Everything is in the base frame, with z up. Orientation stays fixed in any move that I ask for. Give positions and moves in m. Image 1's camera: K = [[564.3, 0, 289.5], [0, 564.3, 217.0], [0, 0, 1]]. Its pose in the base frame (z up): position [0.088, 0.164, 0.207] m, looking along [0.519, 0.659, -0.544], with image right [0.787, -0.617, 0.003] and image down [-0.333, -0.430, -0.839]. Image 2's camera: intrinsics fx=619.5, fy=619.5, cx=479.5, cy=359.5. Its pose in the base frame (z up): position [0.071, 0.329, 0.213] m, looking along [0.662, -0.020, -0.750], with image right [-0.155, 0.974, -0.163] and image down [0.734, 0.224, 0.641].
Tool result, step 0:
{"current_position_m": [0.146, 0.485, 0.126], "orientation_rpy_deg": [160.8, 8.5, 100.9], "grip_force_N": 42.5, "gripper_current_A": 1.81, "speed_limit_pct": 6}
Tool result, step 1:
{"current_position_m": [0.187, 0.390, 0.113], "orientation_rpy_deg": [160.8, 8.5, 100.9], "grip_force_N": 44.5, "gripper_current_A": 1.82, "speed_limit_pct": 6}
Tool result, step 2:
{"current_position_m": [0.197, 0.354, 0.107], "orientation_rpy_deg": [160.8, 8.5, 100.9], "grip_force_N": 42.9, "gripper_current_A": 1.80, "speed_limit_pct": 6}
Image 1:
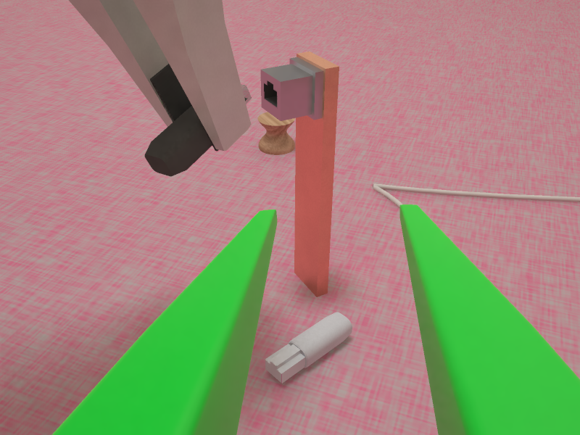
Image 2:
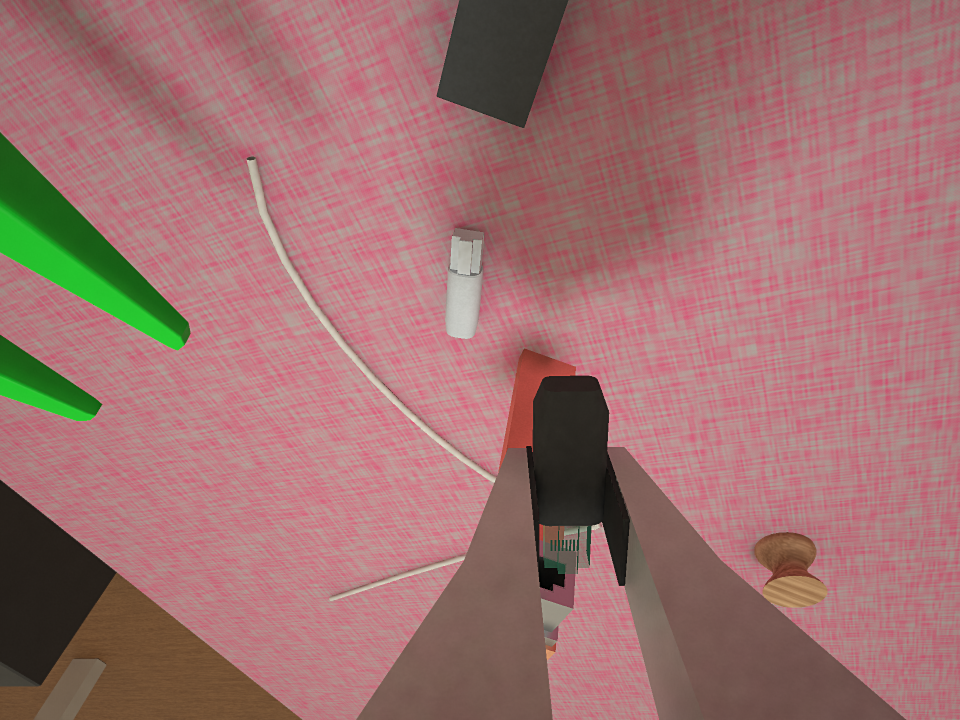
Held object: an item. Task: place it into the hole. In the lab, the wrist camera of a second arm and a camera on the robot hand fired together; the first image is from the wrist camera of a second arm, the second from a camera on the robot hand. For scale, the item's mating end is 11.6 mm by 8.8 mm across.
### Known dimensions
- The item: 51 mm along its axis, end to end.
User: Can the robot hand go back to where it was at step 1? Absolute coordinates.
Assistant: [0.187, 0.390, 0.113]

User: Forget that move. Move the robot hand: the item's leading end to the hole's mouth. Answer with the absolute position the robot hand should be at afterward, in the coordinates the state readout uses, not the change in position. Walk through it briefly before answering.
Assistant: Now at [0.197, 0.354, 0.107]
Move by [0.014, -0.003, -0.005]
x: 0.197 + 0.014 = 0.211
y: 0.354 - 0.003 = 0.351
z: 0.107 - 0.005 = 0.102
=> [0.211, 0.351, 0.102]
